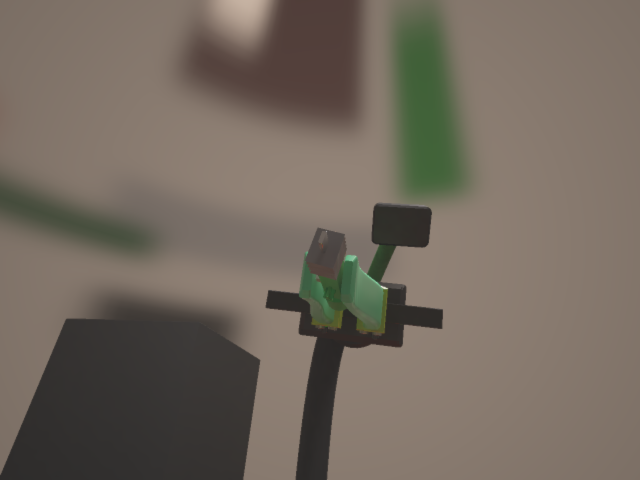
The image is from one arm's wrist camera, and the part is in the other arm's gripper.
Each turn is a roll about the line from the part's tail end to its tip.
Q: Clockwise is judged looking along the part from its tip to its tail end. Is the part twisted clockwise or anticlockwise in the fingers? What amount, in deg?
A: clockwise, 10.3 deg
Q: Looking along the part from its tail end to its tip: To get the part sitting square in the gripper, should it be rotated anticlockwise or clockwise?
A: clockwise
